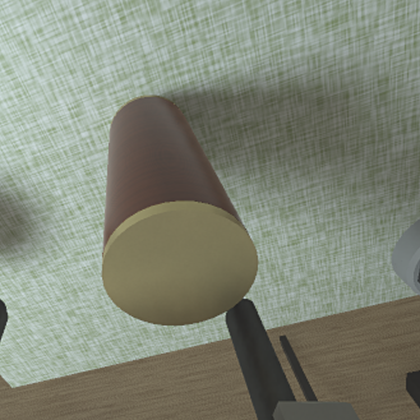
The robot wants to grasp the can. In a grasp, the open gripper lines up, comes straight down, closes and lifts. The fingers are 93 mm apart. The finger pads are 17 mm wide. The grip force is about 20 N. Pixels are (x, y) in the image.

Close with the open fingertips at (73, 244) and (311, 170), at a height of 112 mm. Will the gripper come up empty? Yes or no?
No
